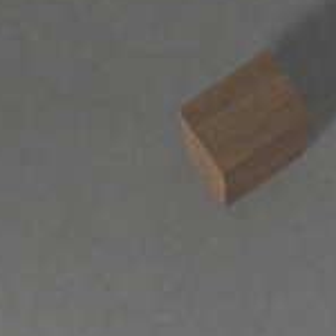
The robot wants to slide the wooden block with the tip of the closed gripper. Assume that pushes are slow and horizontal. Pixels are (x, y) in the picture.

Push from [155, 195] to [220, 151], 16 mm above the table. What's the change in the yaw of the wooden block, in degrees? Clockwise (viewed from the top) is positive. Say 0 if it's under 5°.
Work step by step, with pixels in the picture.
In the picture, it goes mostly right.
The center of mass is at [244, 134].
The push's line passes through the center of mass.
Pushing right, through the center of mass, slides it with almost no turn.
Answer: 0
